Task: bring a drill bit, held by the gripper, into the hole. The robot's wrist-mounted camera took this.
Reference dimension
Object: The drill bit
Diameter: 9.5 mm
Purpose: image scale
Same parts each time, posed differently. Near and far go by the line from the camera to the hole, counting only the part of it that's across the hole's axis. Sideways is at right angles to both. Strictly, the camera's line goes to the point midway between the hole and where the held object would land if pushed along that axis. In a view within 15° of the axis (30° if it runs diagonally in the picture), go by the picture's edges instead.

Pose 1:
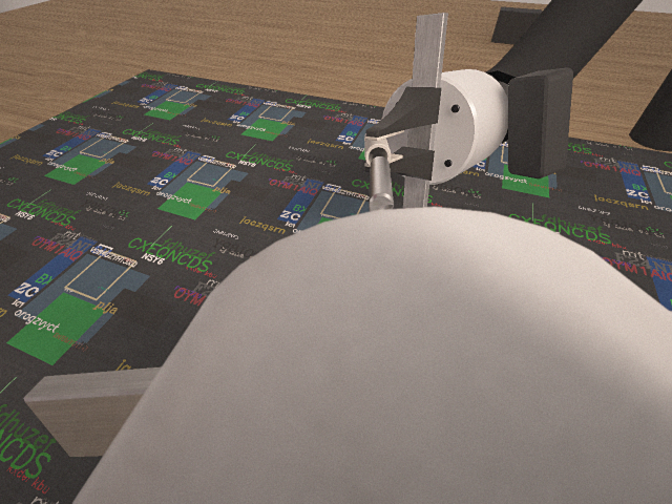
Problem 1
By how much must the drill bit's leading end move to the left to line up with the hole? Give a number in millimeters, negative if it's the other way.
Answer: 0.1

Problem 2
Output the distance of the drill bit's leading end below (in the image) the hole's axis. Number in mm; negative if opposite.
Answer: 0.1

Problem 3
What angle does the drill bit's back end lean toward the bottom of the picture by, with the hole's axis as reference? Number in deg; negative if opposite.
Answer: 4
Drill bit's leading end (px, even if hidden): (379, 165)
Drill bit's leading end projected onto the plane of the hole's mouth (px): (378, 157)

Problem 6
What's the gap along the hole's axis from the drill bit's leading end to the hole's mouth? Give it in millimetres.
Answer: Hard to tell when looking along the axis: about 11 to 31 mm. A side view would help.

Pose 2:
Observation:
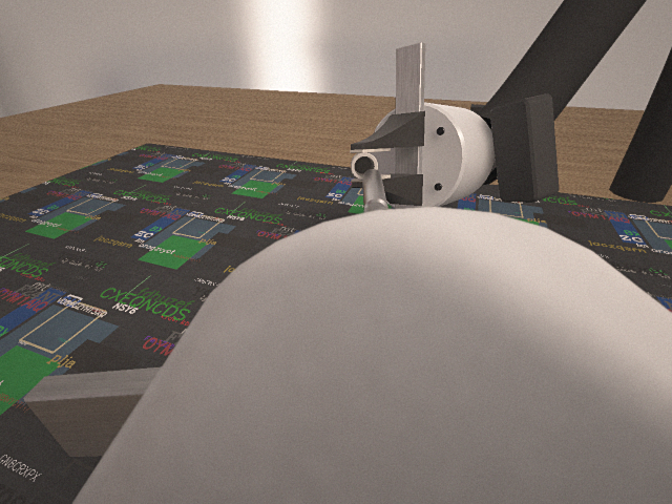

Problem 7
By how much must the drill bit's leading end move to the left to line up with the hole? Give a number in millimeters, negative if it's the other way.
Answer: 3.9

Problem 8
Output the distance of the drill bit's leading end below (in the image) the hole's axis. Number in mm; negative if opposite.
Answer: 5.3

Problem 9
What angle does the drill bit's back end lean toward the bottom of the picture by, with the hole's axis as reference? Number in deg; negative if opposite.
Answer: 12
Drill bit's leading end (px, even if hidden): (371, 177)
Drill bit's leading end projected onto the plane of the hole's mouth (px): (371, 177)

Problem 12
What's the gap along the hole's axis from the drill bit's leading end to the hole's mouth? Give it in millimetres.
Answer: Hard to tell when looking along the axis: about 0 to 16 mm. A side view would help.

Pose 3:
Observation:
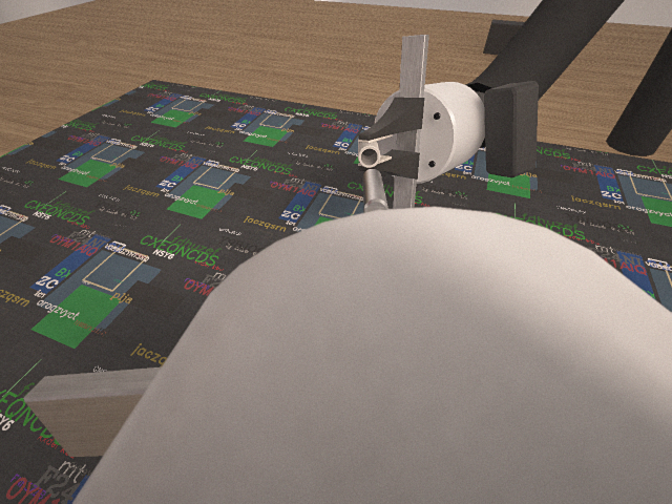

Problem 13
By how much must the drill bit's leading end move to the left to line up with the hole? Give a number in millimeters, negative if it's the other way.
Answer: 0.0

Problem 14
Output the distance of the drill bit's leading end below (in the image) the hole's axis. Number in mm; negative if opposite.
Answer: 0.0

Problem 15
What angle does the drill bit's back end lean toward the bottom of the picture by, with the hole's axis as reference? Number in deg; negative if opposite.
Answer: 0
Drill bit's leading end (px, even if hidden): (371, 177)
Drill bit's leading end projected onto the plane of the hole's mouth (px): (369, 157)

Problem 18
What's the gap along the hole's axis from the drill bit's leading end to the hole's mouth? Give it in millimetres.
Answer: Hard to tell when looking along the axis: about 40 to 64 mm. A side view would help.

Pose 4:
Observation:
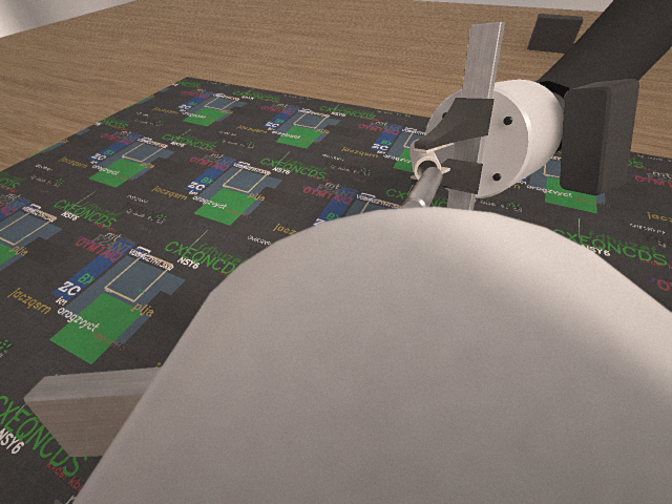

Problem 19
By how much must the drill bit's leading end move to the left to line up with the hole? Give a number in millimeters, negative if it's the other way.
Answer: 1.4
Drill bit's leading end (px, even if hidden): (432, 176)
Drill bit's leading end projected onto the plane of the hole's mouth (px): (430, 169)
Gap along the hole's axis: 12.3 mm

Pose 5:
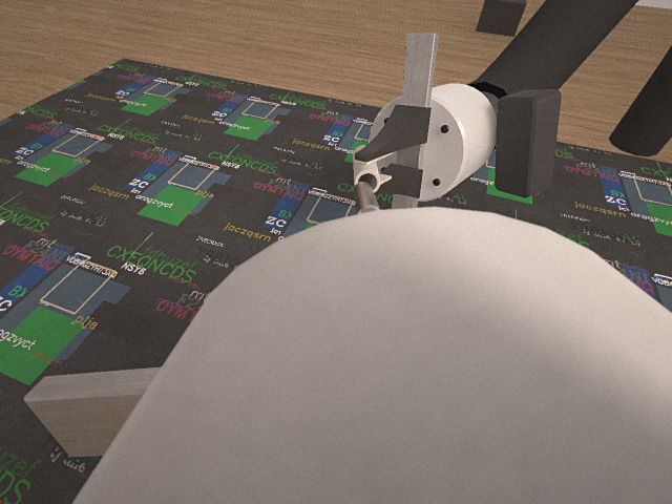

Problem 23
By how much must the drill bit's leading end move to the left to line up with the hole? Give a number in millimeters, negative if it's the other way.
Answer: -3.0

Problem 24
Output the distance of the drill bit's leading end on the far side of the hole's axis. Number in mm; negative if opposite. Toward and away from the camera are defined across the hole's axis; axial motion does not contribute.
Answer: 1.3

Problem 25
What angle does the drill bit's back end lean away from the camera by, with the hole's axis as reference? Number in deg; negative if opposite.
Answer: -8
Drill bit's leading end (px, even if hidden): (362, 190)
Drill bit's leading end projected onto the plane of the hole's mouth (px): (362, 186)
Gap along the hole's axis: 5.9 mm

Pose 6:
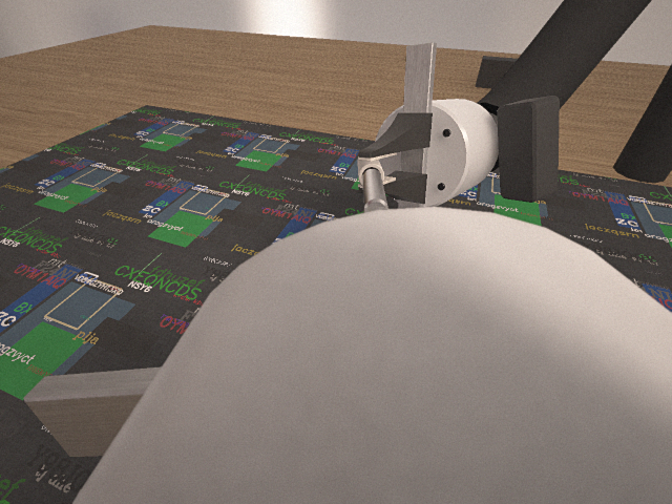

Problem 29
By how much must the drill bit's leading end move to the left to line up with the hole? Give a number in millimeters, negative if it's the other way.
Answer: -0.3

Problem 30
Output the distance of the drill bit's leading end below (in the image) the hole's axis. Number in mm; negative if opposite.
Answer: -1.4

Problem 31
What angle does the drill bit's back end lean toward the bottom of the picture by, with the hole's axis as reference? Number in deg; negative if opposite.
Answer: 4
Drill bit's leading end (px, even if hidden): (371, 177)
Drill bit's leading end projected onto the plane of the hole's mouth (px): (371, 174)

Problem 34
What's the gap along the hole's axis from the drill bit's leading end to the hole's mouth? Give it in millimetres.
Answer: Hard to tell when looking along the axis: about 4 to 24 mm. A side view would help.

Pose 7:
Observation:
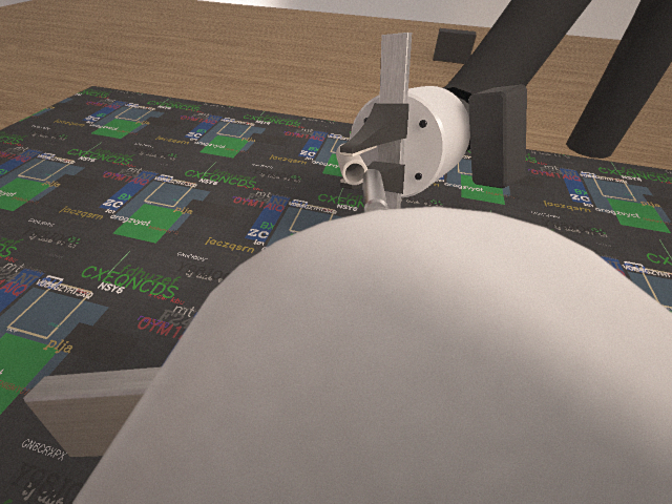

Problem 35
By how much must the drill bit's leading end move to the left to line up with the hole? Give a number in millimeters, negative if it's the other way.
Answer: 6.6
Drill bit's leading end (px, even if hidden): (371, 177)
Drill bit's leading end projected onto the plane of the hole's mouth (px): (368, 172)
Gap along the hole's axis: 11.0 mm
